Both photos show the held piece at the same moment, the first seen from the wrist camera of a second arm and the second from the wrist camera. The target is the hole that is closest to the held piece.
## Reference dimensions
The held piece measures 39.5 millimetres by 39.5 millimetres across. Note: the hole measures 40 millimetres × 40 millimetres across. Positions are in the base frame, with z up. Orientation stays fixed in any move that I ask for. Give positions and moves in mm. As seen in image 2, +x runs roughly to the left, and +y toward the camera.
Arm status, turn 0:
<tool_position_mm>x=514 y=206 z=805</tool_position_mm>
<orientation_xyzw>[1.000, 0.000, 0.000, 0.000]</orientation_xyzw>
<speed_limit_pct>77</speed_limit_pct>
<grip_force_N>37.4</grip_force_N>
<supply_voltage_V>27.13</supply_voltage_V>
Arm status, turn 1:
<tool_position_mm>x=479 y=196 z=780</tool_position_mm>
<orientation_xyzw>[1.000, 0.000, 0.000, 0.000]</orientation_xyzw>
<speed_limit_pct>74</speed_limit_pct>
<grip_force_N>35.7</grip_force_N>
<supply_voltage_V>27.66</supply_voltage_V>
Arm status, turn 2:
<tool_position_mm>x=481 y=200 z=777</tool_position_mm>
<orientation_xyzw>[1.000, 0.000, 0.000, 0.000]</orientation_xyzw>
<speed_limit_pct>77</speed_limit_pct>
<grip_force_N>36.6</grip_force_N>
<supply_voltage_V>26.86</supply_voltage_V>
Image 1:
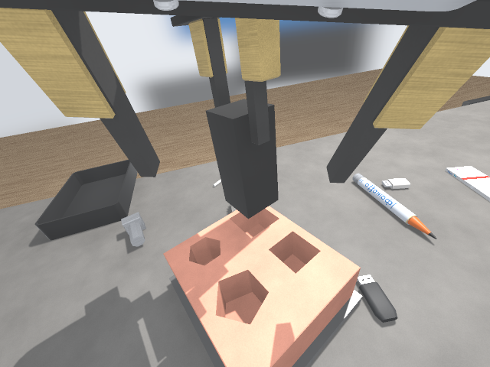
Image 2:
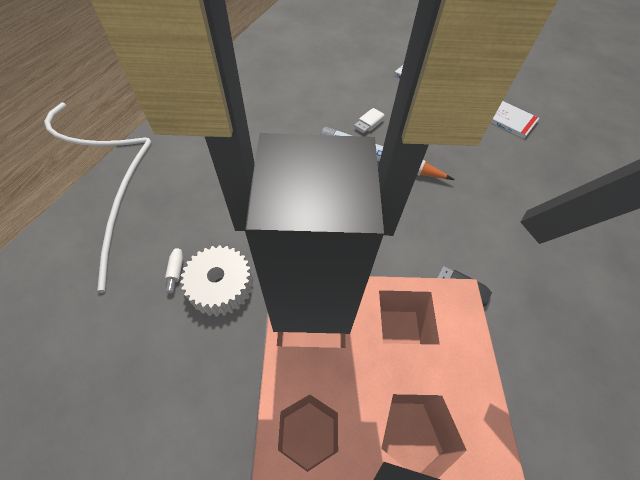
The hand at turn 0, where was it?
x=514 y=206 z=805
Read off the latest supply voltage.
26.86 V
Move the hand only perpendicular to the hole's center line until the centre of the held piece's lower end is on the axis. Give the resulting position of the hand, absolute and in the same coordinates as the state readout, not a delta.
x=481 y=200 z=777
